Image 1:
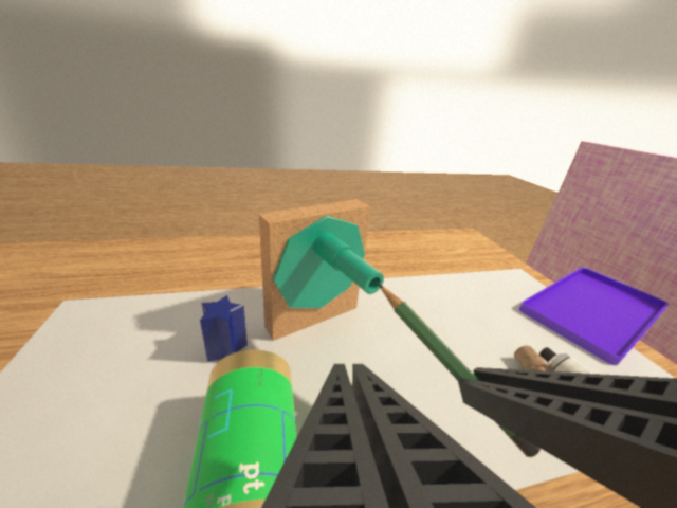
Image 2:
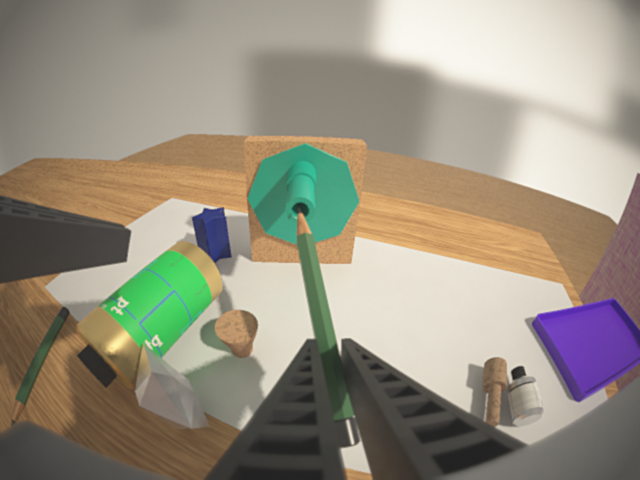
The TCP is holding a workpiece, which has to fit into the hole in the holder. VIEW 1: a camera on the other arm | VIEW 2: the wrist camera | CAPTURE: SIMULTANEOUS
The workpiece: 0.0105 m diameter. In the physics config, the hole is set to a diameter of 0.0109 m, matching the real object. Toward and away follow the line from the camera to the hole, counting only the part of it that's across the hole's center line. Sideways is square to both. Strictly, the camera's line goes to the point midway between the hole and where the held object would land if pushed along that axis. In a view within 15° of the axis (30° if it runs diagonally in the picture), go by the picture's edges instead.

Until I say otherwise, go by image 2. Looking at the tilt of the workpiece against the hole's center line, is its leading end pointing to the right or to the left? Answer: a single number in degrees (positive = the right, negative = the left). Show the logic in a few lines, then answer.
Leading end at (298, 208)
50 mm back along its center line: (313, 283)
If it were straight, that would be at (295, 258)
The difference has a component of 20.4 px to the right
At about 2.15 px/mm, that's 20.4 / 2.15 = 9.5 mm
Its rear end leans asin(9.5 / 50) = 11° that way, so its leading end points to the left
=> -11

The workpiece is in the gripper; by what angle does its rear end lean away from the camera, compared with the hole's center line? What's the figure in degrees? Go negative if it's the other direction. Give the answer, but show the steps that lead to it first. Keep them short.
Leading end at (298, 208)
50 mm back along its center line: (313, 283)
If it were straight, that would be at (295, 258)
The difference has a component of 30.6 px further from the camera
At about 1.66 px/mm, that's 30.6 / 1.66 = 18.4 mm
Its rear end leans asin(18.4 / 50) = 22° that way, so its leading end points nearer to the camera
=> +22

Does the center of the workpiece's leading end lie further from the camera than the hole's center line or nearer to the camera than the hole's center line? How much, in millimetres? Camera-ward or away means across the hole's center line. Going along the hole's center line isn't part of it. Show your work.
Image 2: leading end at (298, 208), hole at (300, 210)
Image 1: leading end at (377, 282), hole at (374, 283)
Let g be the gap along the axis, d the offset away from image 2's camera, and s the offset to the right in image 2
s ≈ -1.0 mm
In image 2 it looks -1.6 mm out along the axis: 0.45 g + 0.89 d + 0.01 s = -1.6
In image 1 it looks 0.8 mm out along the axis: 0.81 g + 0.38 d + 0.44 s = 0.8
Solving: g = 3.1 mm, d = -3.4 mm
=> Nearer, 3.4 mm
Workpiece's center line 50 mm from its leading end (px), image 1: (429, 338)
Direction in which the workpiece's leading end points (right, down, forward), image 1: [-0.63, -0.69, 0.36]
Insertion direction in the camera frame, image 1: [-0.56, -0.44, 0.70]
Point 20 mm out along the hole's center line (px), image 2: (299, 227)
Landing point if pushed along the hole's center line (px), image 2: (298, 205)
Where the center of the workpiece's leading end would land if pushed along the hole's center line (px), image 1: (374, 280)
